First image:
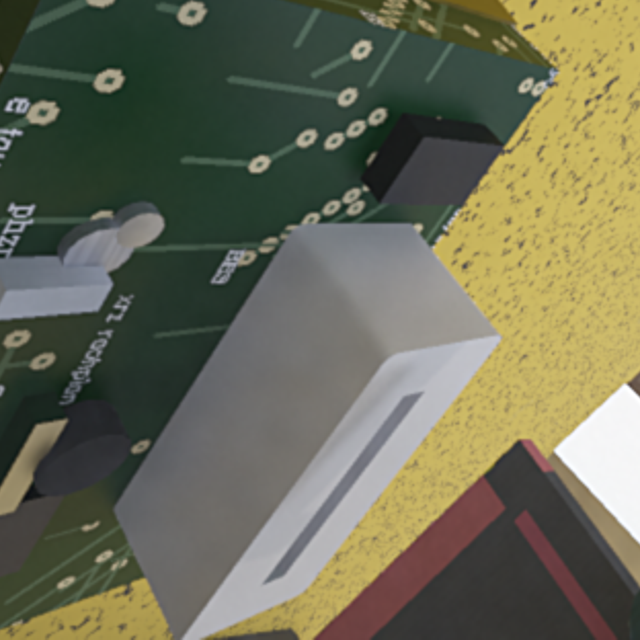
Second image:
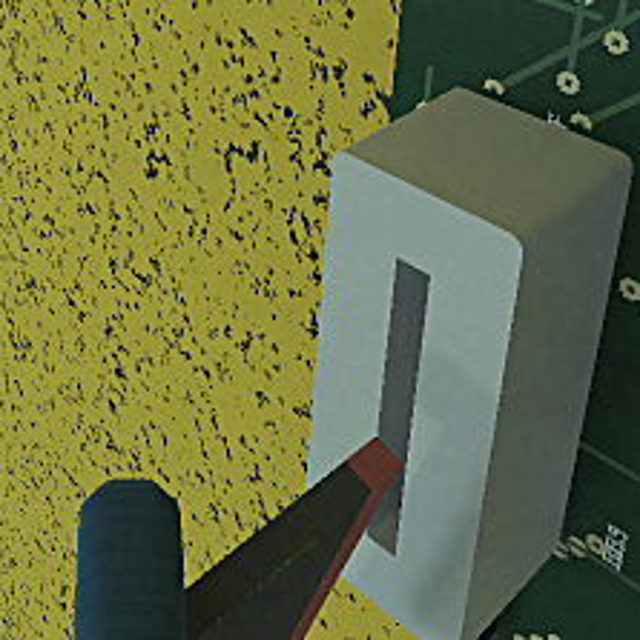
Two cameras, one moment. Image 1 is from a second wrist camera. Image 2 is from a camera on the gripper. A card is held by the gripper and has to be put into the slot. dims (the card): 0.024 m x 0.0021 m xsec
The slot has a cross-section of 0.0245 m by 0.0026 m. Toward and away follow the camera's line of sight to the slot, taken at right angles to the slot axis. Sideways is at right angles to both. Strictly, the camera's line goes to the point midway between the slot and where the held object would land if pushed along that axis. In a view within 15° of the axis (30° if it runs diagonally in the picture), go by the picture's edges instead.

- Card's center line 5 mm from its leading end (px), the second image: (278, 604)
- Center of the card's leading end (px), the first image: (414, 543)
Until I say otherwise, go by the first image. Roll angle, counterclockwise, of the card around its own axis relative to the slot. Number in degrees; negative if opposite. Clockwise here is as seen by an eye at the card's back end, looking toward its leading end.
-16
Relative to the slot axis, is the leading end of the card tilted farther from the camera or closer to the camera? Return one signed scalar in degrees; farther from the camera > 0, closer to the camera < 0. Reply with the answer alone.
-1
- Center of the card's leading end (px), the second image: (330, 558)
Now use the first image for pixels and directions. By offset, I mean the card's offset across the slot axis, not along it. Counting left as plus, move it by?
2.6 mm
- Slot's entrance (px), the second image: (395, 414)
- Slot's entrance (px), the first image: (340, 492)
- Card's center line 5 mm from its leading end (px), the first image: (450, 601)
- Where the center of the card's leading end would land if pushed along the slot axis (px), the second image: (408, 487)
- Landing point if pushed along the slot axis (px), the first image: (356, 454)
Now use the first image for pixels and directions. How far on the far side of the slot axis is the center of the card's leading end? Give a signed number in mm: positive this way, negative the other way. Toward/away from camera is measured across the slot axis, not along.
-4.9
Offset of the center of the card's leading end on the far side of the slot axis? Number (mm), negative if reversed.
-4.9
